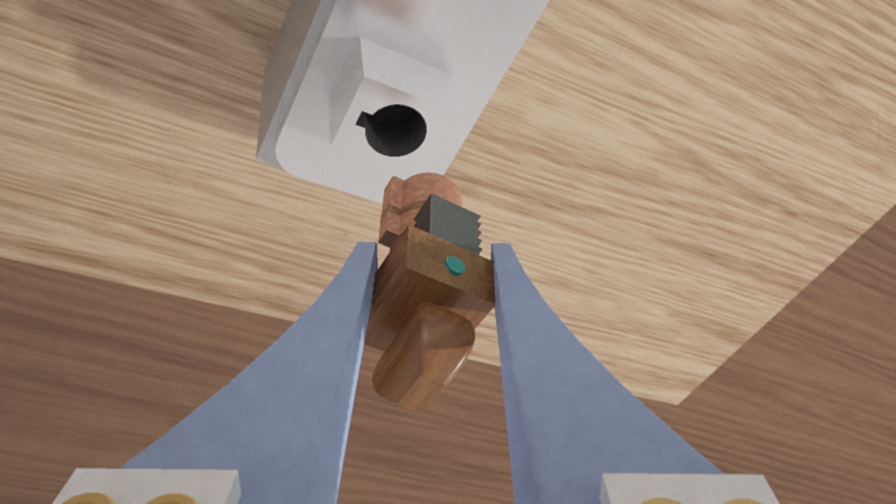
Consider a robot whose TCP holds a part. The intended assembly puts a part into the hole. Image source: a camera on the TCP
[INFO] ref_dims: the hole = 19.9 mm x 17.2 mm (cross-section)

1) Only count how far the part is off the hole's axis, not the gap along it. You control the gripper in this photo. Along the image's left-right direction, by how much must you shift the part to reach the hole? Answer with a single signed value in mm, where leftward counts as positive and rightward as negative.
+5 mm
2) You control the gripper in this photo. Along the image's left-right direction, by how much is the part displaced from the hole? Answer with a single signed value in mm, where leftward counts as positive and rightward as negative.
-5 mm
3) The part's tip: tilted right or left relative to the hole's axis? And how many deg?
right, 8 degrees
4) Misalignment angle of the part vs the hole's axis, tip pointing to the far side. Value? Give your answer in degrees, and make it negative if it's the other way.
3
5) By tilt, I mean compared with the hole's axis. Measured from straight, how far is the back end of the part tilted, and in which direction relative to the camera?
3°, toward the camera
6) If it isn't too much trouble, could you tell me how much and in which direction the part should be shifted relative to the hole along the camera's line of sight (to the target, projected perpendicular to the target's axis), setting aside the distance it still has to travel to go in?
1 mm toward the camera
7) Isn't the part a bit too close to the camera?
No
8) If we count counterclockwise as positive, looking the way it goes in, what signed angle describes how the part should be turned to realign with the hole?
2°
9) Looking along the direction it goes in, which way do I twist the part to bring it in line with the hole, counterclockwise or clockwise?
Twist it 2° counterclockwise.
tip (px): (428, 198)
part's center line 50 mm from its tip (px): (422, 353)
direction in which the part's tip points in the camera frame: [0.00, -0.66, 0.75]
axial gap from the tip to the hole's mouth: 3.0 cm
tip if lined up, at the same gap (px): (406, 199)
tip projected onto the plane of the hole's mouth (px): (415, 131)
